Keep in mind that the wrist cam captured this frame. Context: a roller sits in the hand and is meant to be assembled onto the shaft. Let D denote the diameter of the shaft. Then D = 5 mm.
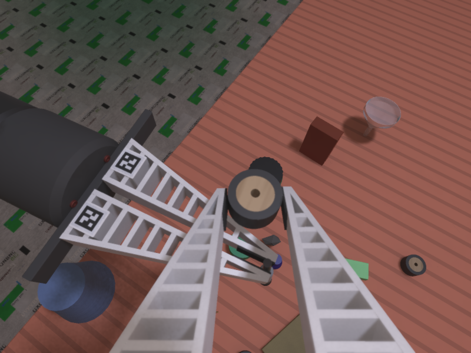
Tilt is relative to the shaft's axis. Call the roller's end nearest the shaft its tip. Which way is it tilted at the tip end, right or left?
left
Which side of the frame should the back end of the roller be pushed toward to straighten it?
Left
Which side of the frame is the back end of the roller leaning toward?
Right
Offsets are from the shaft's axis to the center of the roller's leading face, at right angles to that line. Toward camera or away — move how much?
32.9 mm toward the camera.
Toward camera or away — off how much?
32.9 mm away from the camera.
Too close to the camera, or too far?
Too far.
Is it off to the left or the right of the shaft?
left
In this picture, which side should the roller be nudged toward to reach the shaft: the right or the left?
It should be nudged toward the right.
